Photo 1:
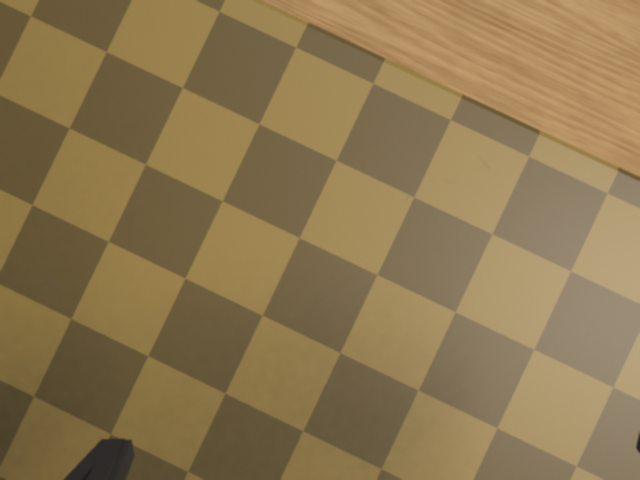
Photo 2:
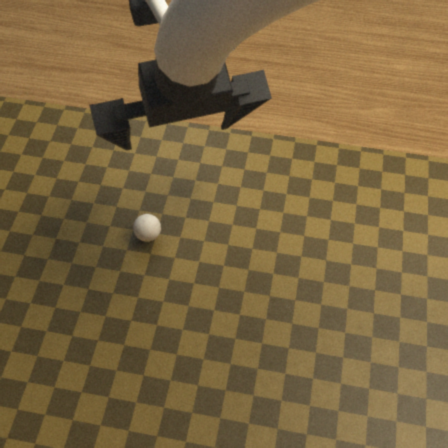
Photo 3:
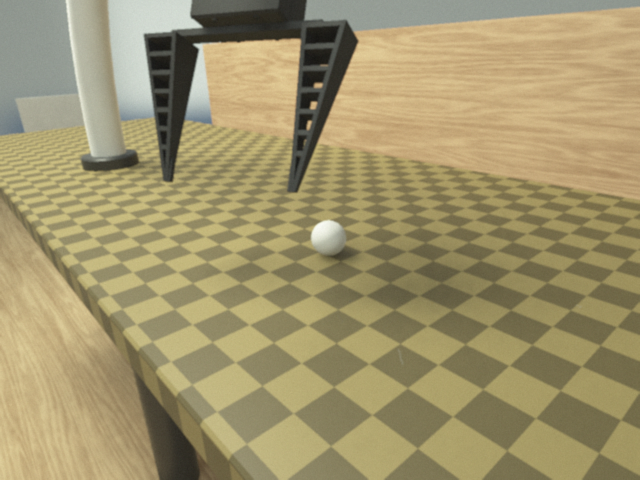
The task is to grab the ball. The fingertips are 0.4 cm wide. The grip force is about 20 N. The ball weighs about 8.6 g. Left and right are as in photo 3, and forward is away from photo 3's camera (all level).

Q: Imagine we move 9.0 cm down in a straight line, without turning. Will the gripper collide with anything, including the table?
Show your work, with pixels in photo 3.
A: Path of the gripper's tip: [226, 186] to [239, 294]
Height above the table: 7.6 cm to -1.5 cm
After 7.6 cm, a finger hits the table at [297, 287].
Answer: Yes.
